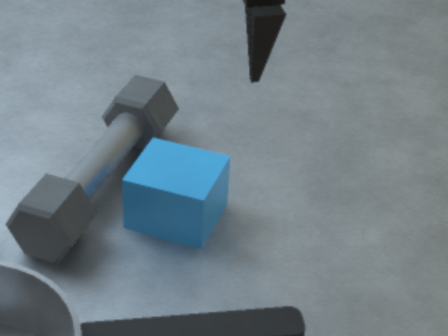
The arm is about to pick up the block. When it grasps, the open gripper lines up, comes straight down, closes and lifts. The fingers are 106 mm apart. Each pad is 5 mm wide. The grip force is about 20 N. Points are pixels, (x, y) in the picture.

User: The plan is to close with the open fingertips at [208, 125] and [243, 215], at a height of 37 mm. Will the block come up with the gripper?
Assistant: No
